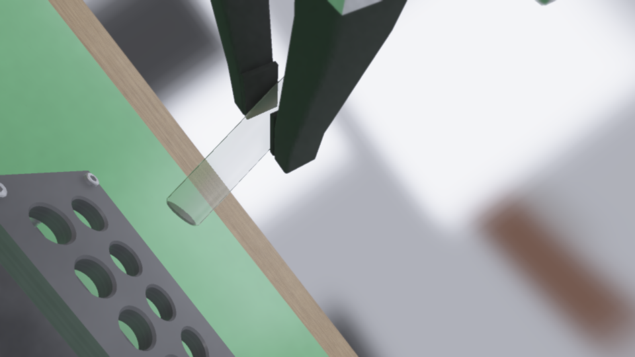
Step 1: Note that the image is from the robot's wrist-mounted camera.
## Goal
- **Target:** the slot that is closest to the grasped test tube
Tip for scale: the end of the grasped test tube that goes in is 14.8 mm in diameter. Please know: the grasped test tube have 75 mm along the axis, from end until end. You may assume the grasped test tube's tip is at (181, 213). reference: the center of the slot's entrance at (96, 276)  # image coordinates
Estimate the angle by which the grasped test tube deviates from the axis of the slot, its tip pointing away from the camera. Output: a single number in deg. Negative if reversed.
-5
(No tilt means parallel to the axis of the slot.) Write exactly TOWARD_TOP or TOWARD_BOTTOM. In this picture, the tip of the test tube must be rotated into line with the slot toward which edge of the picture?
TOWARD_TOP
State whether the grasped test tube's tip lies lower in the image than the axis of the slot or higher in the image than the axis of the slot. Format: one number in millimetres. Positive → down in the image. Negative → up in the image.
-0.4
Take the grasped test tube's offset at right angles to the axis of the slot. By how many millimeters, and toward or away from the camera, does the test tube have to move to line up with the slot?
6.3 mm toward the camera.
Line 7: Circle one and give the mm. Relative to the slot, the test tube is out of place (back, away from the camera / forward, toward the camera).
Back, away from the camera, 6.3 mm
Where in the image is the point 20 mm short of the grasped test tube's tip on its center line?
(220, 172)
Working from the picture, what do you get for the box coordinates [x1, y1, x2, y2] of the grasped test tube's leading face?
[166, 201, 196, 226]
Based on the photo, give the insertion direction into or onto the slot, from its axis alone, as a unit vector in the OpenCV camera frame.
[-0.81, 0.59, -0.03]
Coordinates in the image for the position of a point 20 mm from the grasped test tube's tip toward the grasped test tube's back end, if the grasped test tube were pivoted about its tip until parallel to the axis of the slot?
(227, 180)
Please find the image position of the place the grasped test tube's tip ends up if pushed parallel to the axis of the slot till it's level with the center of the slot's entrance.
(104, 269)
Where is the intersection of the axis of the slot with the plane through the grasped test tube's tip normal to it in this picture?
(177, 217)
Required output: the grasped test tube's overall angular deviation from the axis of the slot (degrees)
12
